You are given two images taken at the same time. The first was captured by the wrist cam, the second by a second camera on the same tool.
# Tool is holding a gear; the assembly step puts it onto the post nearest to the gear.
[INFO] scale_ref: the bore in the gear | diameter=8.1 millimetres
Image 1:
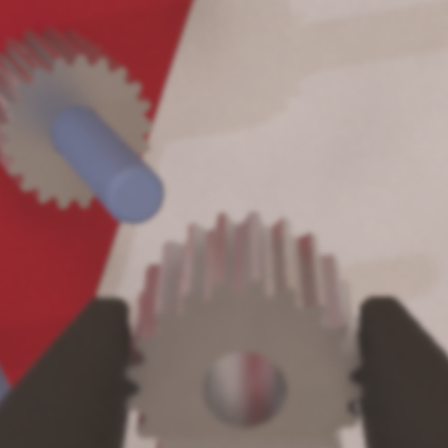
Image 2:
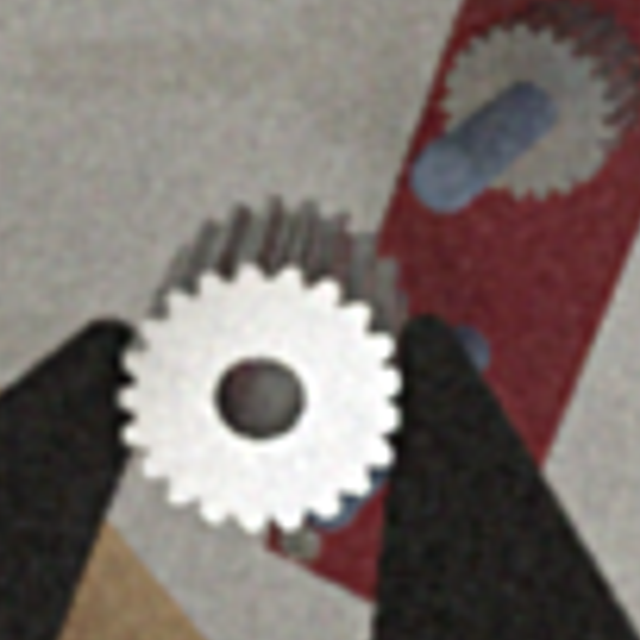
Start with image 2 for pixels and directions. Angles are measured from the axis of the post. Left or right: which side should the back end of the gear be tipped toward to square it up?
Left

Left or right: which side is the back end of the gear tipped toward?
Right

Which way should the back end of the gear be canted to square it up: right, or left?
It should be canted left.

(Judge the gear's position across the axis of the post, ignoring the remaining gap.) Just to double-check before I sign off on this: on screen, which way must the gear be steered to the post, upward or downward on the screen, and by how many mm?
Upward, 0.6 mm

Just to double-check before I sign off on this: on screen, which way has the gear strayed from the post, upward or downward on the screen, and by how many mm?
Downward, 0.6 mm
